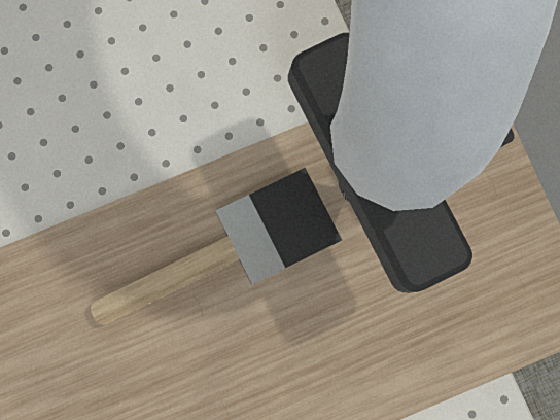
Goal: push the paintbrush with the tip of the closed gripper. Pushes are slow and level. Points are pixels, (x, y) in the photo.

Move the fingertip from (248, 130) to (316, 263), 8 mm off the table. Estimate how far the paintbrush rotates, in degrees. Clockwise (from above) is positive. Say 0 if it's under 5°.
35
